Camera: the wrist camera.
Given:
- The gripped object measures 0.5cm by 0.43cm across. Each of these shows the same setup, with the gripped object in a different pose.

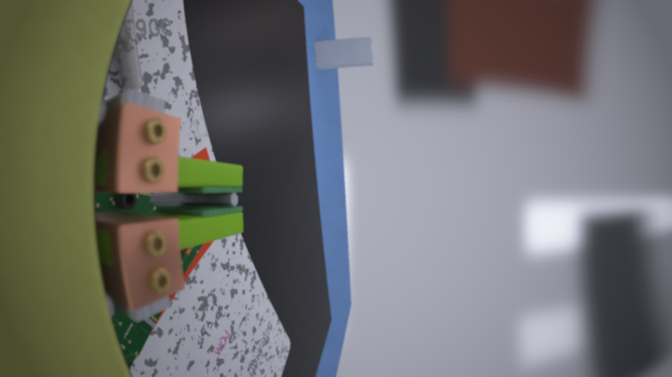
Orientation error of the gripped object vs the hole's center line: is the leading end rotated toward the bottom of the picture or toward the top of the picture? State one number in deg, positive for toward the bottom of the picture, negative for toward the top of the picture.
+1
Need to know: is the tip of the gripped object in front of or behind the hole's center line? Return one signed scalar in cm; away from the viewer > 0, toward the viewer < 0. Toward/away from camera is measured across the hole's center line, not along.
-0.1
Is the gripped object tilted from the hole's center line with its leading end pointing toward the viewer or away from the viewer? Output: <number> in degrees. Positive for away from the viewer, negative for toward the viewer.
-3

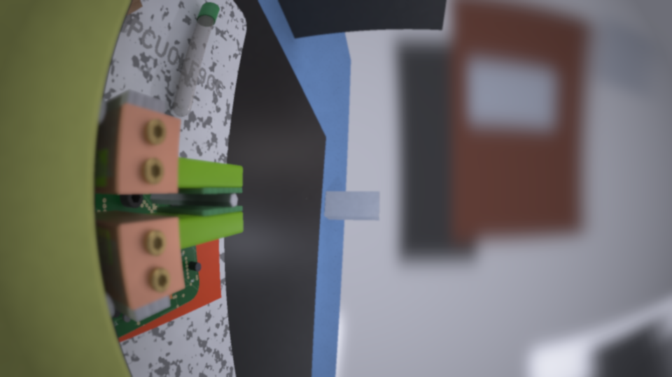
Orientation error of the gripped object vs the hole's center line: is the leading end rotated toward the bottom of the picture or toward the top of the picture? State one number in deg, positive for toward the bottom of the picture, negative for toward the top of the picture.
0
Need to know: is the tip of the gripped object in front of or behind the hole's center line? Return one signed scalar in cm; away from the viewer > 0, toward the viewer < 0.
+0.2
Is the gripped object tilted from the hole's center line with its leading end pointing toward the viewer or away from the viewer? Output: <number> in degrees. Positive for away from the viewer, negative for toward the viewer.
-2

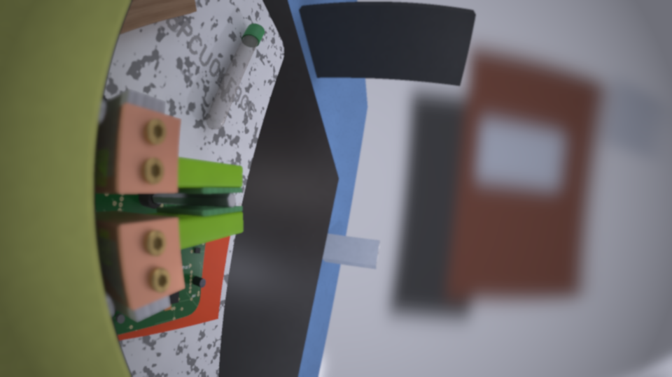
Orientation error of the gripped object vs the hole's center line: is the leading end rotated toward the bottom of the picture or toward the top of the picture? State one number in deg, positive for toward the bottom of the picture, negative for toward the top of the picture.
+6
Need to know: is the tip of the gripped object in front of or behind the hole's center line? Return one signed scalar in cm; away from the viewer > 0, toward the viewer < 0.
0.0

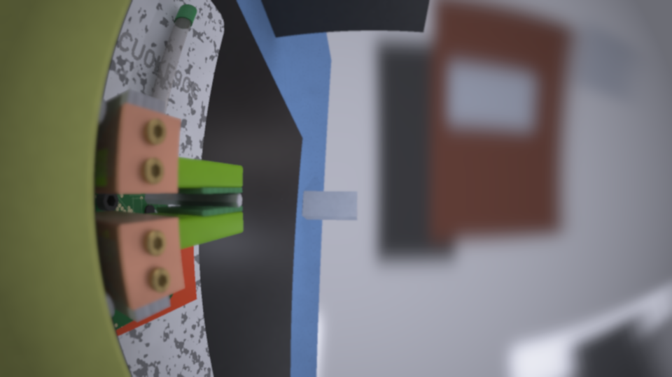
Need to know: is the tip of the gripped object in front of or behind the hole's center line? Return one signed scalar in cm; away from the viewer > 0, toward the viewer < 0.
+0.2
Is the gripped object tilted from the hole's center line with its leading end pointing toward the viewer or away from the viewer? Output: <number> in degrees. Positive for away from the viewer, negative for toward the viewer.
-7

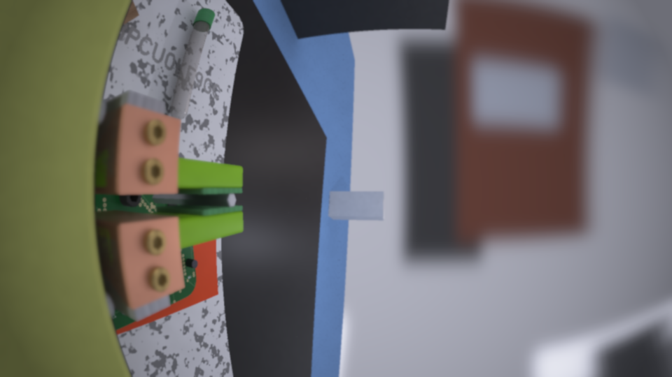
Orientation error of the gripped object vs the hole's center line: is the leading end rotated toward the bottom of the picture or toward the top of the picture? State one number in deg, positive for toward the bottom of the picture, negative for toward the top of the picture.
0
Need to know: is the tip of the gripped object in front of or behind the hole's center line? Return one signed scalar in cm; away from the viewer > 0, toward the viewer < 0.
0.0
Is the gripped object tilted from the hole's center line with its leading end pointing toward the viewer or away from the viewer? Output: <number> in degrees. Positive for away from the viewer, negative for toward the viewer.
0
